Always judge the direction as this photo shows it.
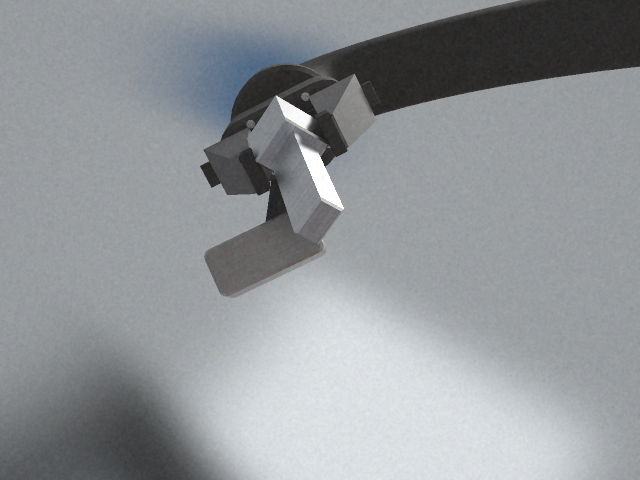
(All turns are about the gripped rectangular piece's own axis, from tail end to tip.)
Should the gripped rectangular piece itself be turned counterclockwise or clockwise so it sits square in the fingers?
clockwise
